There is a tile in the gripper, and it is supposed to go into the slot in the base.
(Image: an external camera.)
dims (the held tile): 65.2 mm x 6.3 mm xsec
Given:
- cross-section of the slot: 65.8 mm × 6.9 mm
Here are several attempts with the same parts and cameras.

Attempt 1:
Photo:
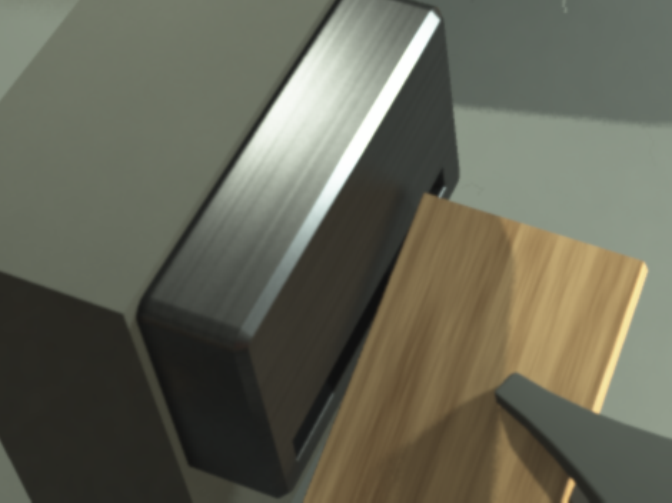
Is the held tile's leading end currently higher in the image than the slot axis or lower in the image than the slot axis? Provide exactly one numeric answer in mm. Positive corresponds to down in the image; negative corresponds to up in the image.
+9.4

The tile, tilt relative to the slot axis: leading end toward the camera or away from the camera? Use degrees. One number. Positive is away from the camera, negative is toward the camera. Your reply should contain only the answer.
0

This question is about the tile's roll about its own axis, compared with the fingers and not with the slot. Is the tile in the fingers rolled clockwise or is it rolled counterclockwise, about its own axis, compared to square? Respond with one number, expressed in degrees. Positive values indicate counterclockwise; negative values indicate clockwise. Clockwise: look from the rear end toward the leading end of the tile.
+21

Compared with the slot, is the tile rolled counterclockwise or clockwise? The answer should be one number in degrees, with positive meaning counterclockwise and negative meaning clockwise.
+21
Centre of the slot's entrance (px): (374, 305)
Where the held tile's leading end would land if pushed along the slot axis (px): (354, 351)
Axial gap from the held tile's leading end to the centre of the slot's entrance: 2.2 mm

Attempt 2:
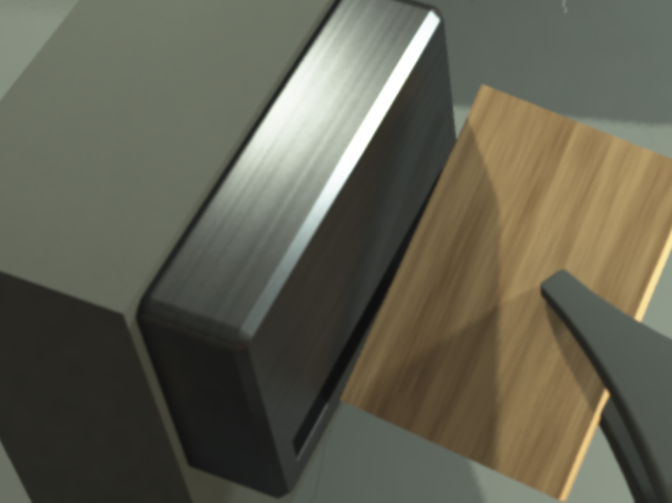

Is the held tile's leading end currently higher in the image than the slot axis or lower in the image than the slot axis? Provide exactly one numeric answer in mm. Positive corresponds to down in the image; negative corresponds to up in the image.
-14.0

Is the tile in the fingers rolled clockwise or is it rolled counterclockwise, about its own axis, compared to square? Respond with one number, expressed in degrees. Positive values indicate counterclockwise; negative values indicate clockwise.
+26

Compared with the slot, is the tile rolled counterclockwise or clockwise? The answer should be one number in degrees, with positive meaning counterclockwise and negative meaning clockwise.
+26
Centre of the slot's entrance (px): (374, 305)
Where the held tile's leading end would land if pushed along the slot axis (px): (394, 234)
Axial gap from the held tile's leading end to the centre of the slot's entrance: 4.6 mm
